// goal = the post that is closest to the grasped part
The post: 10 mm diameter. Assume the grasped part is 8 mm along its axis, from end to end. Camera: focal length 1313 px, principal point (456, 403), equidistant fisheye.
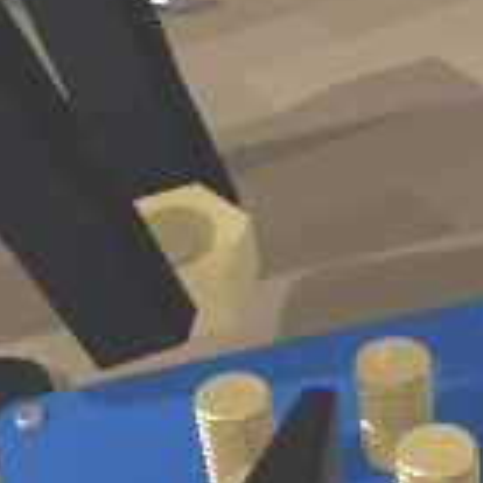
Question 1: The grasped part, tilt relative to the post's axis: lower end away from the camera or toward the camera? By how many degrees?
Away, 12°
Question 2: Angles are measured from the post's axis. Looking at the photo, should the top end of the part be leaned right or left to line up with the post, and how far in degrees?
Right, 3°
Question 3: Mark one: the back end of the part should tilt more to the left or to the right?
right
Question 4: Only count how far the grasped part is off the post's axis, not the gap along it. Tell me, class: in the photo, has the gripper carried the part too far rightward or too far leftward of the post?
It has carried it too far leftward.
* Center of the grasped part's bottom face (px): (185, 288)
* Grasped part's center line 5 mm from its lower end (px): (177, 258)
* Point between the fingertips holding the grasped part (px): (172, 277)
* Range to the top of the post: 16.5 cm
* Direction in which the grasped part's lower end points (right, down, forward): [0.04, 0.62, 0.78]
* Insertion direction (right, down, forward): [0.03, 0.78, 0.63]
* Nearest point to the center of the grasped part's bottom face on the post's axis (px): (212, 289)
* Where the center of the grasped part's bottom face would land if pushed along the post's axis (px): (205, 393)
